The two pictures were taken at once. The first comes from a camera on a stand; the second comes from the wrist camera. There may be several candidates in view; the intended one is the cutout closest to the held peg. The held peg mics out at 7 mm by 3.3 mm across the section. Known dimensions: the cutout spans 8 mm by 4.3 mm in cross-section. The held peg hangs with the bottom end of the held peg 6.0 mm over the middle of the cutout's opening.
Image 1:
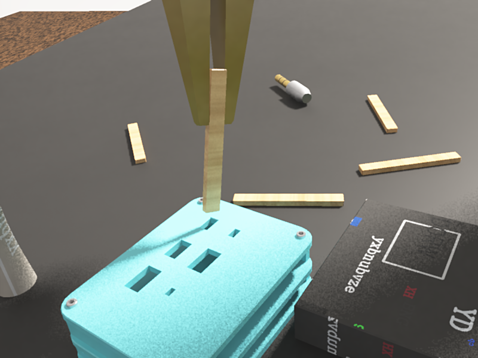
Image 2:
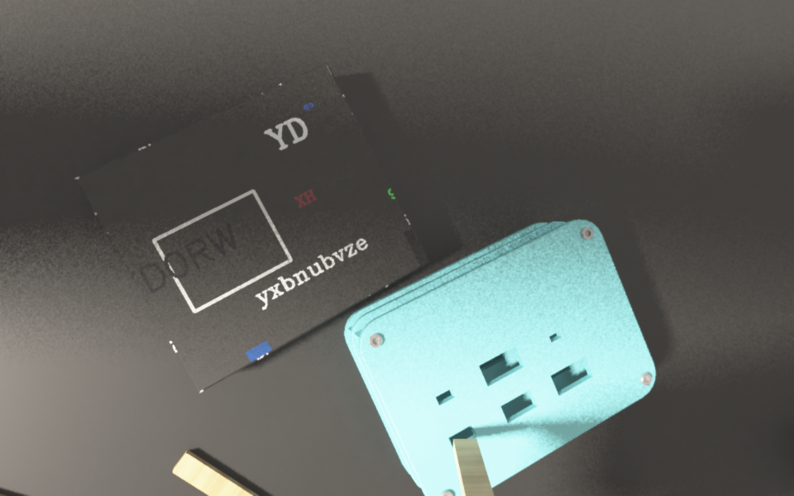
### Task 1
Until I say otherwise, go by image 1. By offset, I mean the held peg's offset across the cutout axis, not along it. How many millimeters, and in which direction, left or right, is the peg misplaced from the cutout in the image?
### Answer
1.8 mm, right
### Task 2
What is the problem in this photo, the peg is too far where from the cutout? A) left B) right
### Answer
B
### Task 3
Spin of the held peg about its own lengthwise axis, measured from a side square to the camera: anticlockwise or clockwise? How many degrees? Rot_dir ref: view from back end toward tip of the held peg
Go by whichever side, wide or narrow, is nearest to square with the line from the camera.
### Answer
30° anticlockwise
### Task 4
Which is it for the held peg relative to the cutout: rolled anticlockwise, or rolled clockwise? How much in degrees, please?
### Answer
23° clockwise
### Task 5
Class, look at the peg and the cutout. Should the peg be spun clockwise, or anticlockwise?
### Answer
anticlockwise
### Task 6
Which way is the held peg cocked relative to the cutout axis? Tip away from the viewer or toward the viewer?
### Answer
toward
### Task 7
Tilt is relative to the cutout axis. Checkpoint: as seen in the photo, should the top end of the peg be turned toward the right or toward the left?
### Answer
left
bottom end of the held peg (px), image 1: [211, 211]
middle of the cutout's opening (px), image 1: [208, 223]
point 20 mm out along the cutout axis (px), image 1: [203, 185]
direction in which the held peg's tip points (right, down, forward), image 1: [-0.06, 0.95, 0.30]
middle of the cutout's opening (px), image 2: [463, 437]
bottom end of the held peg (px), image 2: [464, 443]
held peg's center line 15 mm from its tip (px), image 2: [471, 469]
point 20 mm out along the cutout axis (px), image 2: [489, 460]
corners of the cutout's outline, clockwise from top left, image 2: [449, 438], [471, 425], [477, 437], [455, 450]
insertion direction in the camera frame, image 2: [-0.25, 0.00, 0.97]
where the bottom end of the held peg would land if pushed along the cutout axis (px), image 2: [457, 437]
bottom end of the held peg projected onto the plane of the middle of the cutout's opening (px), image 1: [212, 222]
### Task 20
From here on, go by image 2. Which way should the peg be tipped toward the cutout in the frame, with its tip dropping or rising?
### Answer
dropping
